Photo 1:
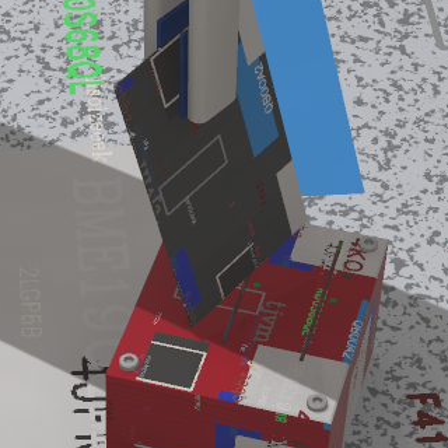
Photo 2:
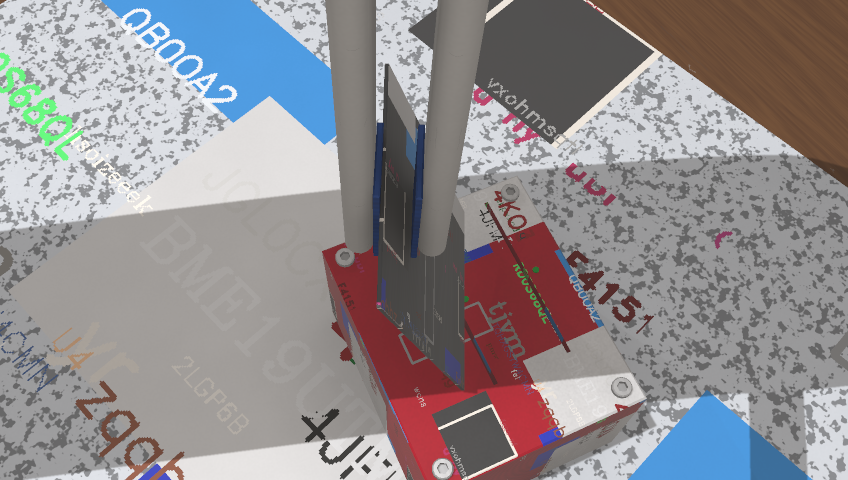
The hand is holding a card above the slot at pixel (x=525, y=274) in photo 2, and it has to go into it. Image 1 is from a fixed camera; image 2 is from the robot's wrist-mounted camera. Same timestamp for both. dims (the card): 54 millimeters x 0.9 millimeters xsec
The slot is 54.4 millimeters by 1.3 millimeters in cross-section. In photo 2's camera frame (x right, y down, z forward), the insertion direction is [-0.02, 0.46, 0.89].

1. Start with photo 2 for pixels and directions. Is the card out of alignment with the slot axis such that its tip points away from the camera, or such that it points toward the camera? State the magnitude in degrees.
Away, 10°
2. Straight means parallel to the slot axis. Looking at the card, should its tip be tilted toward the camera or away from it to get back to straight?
toward
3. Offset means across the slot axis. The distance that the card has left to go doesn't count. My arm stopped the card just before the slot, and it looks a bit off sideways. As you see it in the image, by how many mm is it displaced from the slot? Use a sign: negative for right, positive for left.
+16.5 mm
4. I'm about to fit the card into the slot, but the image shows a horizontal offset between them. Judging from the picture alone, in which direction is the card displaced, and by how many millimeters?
Left, 16.5 mm.
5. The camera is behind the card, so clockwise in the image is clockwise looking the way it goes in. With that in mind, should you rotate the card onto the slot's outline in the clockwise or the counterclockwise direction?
Rotate it in the counterclockwise direction.
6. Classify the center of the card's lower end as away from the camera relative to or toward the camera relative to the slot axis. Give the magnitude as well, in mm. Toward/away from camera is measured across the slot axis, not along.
Toward, 14.8 mm
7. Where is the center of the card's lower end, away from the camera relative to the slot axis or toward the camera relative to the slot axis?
Toward
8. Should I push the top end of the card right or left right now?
Right
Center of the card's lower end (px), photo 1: x=250, y=273
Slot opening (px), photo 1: x=321, y=299
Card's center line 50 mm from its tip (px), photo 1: x=211, y=138
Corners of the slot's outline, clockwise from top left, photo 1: x=338, y=242, x=342, y=243, x=303, y=359, x=299, y=358
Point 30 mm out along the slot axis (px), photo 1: x=330, y=223
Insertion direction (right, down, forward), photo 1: [0.02, 0.65, 0.76]
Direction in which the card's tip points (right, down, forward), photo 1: [0.28, 0.69, 0.67]
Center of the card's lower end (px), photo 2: x=463, y=297
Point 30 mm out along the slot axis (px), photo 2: x=539, y=227
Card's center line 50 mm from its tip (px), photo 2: x=423, y=239
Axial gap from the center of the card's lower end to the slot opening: 5.9 mm
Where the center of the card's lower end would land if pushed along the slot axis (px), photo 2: x=461, y=305
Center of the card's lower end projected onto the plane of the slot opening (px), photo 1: x=249, y=287
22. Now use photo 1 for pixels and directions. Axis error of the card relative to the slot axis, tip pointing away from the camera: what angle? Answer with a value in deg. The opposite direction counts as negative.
-3
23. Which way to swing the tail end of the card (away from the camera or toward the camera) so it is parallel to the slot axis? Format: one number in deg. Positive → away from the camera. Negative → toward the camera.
-3
